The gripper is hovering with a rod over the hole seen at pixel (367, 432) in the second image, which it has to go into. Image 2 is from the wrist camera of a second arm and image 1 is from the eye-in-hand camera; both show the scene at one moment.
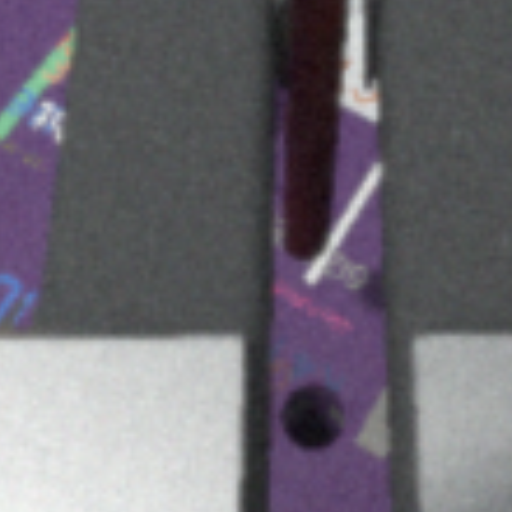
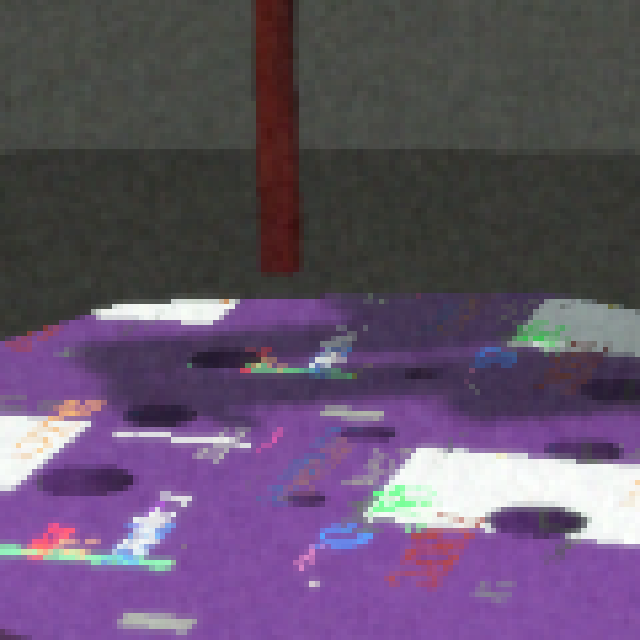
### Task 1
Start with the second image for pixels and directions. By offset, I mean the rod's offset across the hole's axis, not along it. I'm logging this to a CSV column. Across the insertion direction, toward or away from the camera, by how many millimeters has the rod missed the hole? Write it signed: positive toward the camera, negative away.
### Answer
3.3
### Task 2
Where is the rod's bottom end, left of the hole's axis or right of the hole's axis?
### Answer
Left
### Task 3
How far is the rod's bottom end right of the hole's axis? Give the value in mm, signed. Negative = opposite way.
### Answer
-10.2
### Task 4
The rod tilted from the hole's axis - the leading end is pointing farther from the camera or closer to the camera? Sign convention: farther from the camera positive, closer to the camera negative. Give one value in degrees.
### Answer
-2.0
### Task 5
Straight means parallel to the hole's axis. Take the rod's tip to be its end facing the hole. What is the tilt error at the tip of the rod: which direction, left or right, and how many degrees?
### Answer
Right, 1.8°
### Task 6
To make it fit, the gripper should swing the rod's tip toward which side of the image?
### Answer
Left
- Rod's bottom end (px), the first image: [305, 237]
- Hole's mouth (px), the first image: [313, 416]
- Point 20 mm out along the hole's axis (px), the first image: [311, 349]
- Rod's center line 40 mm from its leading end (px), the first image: [319, 12]
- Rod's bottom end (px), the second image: [280, 270]
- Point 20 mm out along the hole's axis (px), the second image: [369, 267]
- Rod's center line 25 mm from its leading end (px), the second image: [274, 54]
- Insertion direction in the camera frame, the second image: [-0.04, 0.89, 0.46]
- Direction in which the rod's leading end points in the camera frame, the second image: [0.00, 0.90, 0.43]
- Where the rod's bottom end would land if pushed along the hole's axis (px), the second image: [281, 440]
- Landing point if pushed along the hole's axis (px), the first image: [308, 314]
